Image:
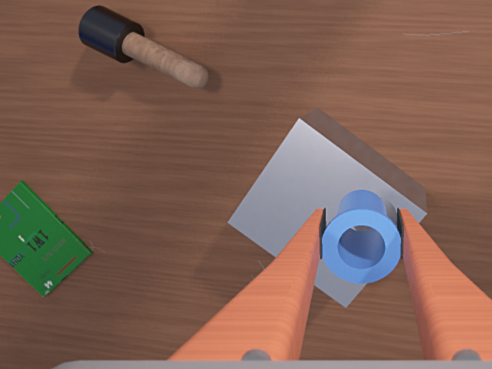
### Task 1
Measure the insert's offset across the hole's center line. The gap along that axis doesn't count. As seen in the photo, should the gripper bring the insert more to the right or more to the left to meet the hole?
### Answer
It should bring it more to the right.
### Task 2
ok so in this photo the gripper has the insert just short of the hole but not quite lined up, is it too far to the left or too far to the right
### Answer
too far to the left
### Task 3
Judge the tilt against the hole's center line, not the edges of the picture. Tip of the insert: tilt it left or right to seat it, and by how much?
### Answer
Right by 7°
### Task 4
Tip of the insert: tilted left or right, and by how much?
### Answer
Left by 7°
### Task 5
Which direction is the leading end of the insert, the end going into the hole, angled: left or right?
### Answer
left
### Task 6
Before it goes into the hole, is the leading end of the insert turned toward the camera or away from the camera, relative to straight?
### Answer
away
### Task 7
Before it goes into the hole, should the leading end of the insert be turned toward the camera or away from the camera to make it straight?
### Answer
toward
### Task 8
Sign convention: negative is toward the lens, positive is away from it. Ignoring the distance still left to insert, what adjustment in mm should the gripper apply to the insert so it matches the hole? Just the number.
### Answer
18
